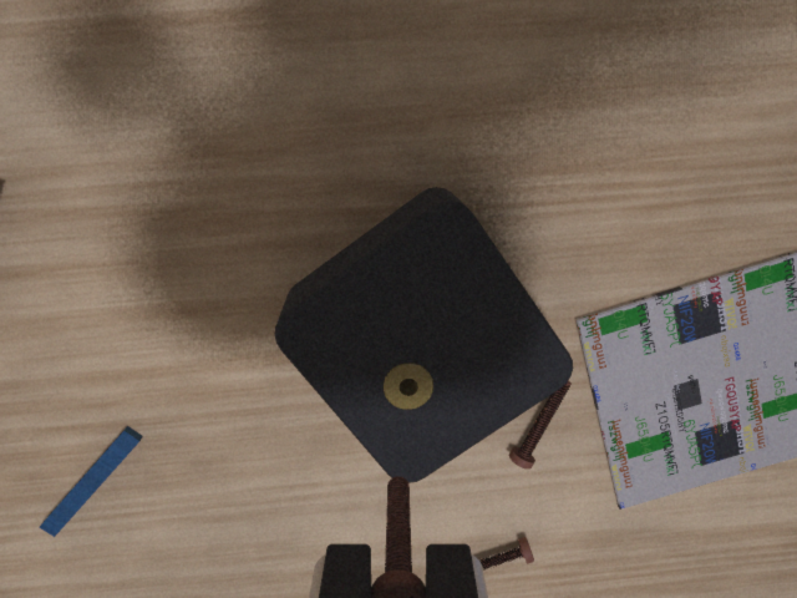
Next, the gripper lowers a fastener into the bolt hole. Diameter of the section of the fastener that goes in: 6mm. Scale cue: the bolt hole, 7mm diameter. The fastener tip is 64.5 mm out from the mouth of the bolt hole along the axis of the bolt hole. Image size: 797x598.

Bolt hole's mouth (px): [408, 387]
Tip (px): [398, 485]
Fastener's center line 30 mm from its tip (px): [398, 562]
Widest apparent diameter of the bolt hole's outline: 19 px
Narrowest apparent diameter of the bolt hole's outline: 17 px
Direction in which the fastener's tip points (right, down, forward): [0.00, -0.28, 0.96]
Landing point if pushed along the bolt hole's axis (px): [387, 382]
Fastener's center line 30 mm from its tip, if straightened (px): [406, 565]

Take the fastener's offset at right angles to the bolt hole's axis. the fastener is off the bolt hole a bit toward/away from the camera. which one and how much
toward, 3.2 mm

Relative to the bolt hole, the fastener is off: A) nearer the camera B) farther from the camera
A

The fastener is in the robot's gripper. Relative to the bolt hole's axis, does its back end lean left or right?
Left

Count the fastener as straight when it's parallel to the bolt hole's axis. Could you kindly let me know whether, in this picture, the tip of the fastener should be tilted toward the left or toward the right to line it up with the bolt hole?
The tip should be tilted toward the left.

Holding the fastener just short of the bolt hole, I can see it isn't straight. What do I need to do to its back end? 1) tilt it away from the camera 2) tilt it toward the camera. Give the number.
1

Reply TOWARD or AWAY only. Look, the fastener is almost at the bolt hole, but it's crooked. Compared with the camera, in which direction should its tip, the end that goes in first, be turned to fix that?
TOWARD
